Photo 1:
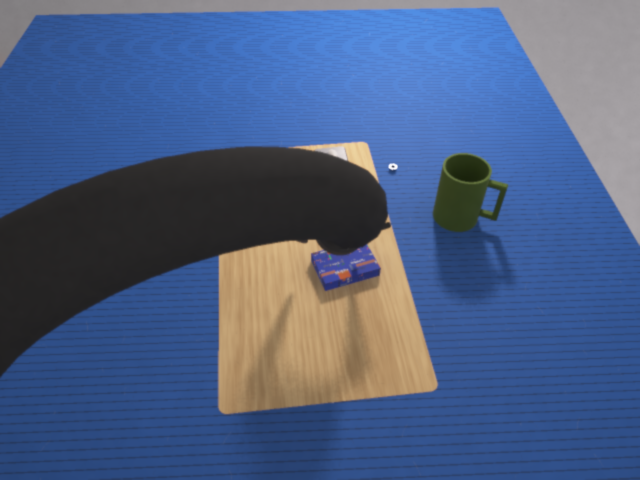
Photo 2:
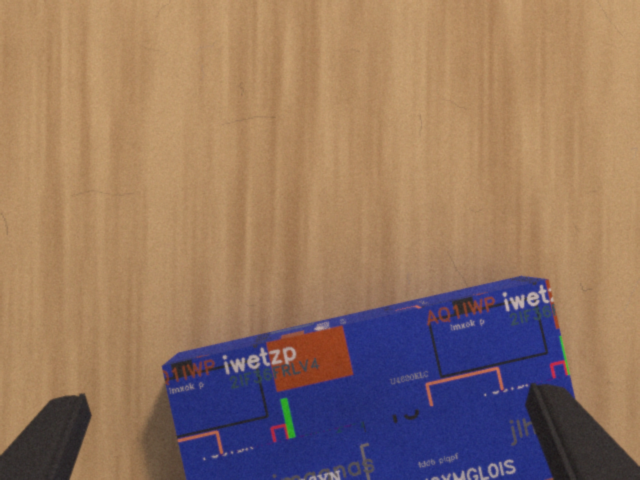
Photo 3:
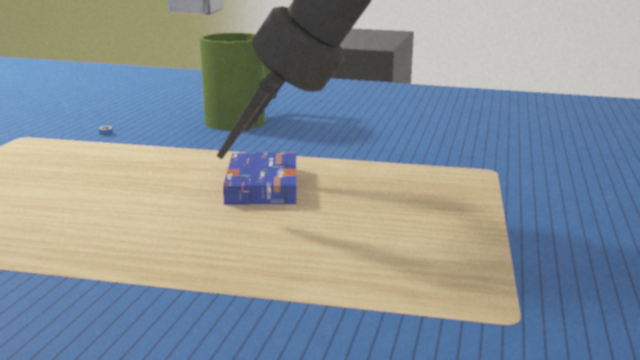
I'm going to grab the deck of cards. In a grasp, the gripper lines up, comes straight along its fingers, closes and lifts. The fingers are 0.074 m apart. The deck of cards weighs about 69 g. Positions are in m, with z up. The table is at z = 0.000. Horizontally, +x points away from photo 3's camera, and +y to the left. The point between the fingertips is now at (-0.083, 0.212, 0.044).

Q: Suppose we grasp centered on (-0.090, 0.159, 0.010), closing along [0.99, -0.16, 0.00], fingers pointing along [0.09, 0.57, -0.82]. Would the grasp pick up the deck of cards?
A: No
